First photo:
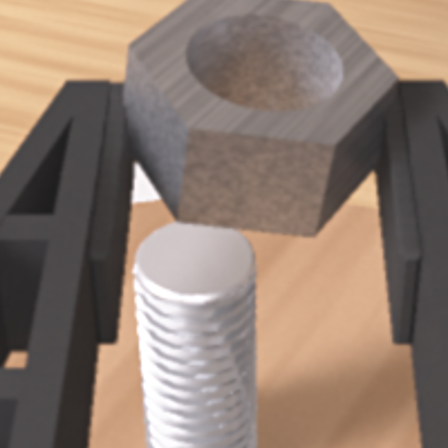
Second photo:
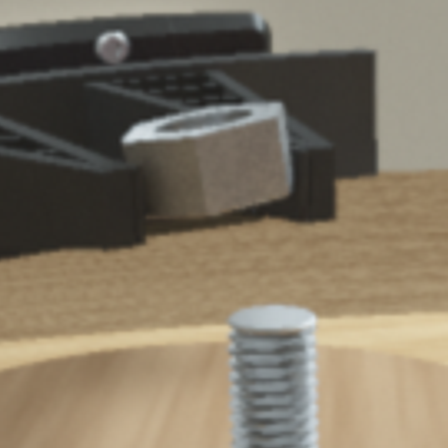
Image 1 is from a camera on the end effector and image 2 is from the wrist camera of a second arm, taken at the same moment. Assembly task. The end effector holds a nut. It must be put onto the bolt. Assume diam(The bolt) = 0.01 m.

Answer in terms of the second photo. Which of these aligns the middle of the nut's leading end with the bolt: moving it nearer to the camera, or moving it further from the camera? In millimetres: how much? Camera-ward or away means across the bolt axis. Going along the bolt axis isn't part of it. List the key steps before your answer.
The second photo: lower end at (217, 197), bolt at (271, 316)
The first photo: lower end at (248, 155), bolt at (195, 256)
Let g be the gap along the axis, d the offset away from the second photo's camera, and s the offset to the right in the second photo
s ≈ -5.5 mm
In the second photo it looks 13.1 mm out along the axis: 0.96 g + 0.27 d + 0.01 s = 13.1
In the first photo it looks 7.0 mm out along the axis: 0.74 g - 0.58 d + 0.33 s = 7.0
Solving: g = 13.2 mm, d = 1.7 mm
Final answer: 1.7 mm nearer

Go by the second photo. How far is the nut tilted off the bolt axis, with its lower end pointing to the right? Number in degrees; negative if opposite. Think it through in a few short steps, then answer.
Lower end at (217, 197)
10 mm back along its center line: (201, 107)
If it were straight, that would be at (214, 105)
The difference has a component of 13.3 px to the left
At about 9.61 px/mm, that's 13.3 / 9.61 = 1.4 mm
Its rear end leans asin(1.4 / 10) = 8° that way, so its lower end points to the right
Final answer: 8

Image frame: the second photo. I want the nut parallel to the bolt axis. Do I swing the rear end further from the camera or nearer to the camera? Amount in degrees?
1° further

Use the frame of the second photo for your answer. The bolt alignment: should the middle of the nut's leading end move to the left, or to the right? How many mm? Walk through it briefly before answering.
Lower end at (217, 197), bolt at (271, 316)
Gap along the axis ≈ 13.2 mm
Pushed straight on, it lands at (220, 314)
Its miss has a component of 51.0 px to the left
Scale that way ≈ 9.21 px/mm
Offset = 51.0 / 9.21 = 5.5 mm
Final answer: 5.5 mm right
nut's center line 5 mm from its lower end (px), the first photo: (257, 101)
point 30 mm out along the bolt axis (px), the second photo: (267, 41)
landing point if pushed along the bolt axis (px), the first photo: (248, 290)

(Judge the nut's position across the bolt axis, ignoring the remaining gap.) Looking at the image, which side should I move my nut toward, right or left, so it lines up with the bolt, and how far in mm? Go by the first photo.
Left, 4.1 mm
